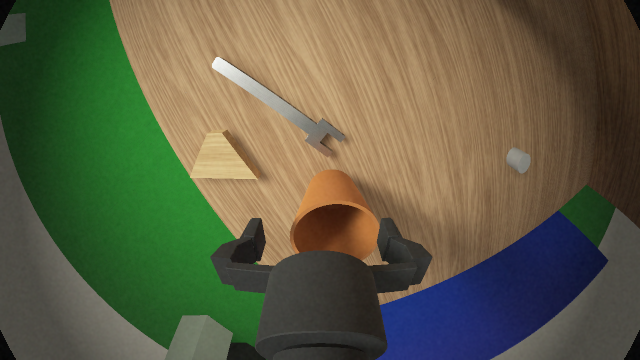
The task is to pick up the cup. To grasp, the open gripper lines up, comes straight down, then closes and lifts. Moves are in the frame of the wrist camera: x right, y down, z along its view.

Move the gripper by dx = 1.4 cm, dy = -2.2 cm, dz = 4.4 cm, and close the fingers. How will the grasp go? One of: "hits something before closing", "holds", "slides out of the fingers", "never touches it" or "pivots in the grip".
holds
